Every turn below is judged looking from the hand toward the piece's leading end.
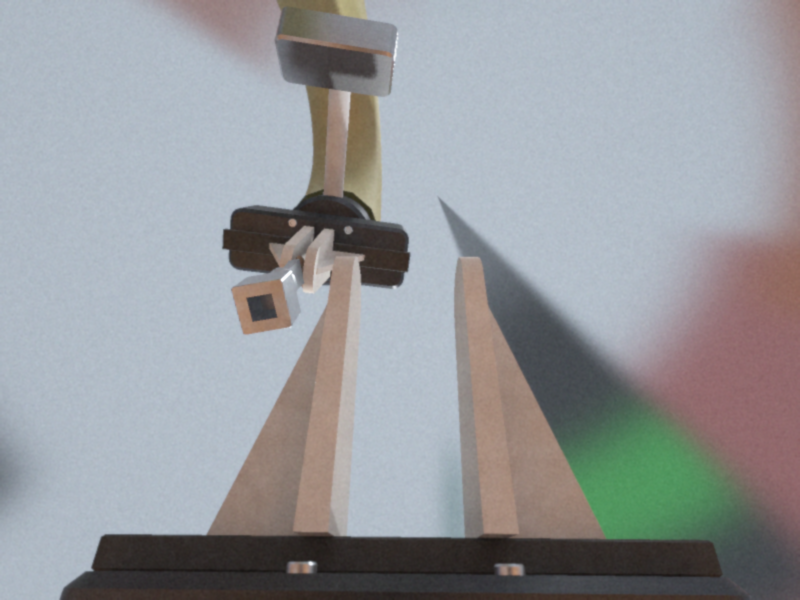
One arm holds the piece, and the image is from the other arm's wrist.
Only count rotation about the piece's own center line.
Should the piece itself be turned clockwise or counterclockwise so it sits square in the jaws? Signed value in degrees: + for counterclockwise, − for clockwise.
17

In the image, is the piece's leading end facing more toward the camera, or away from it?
toward

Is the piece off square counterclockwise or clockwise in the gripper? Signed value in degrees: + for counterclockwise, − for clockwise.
-17
